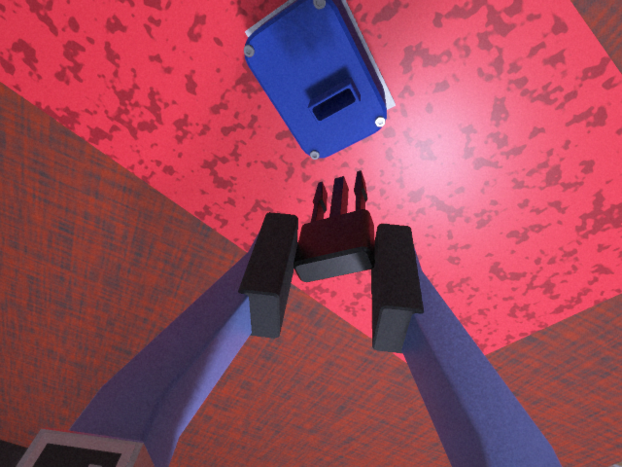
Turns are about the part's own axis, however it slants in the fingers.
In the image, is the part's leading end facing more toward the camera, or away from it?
away
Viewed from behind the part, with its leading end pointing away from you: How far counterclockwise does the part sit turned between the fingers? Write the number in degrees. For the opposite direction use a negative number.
23.6
